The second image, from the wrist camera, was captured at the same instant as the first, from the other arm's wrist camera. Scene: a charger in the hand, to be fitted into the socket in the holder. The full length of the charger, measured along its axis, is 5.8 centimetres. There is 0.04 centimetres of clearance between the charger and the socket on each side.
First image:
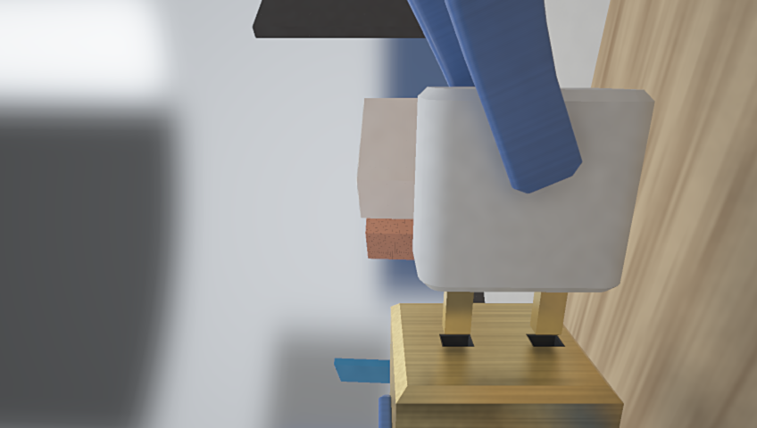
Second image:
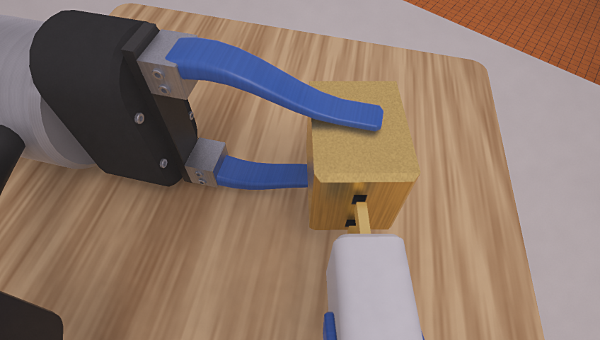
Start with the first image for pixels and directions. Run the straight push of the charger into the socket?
Yes. It's lined up and straight, so slide it straight in.
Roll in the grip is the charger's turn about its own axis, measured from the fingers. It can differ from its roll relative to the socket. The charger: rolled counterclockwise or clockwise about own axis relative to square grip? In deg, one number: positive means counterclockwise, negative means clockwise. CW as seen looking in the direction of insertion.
0.0
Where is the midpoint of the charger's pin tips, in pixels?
[500, 331]
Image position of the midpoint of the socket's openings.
[500, 340]
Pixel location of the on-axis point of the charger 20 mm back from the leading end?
[508, 256]
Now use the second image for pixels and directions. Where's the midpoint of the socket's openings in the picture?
[355, 212]
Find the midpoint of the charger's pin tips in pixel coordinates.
[355, 217]
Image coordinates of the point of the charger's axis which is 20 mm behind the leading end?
[361, 262]
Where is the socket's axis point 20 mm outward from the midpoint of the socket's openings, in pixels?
[360, 256]
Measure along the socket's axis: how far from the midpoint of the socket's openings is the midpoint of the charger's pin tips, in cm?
0.3 cm
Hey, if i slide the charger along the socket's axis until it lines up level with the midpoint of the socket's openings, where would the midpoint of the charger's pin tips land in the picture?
[355, 211]
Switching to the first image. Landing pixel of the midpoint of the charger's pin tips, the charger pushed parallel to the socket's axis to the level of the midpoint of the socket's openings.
[499, 340]
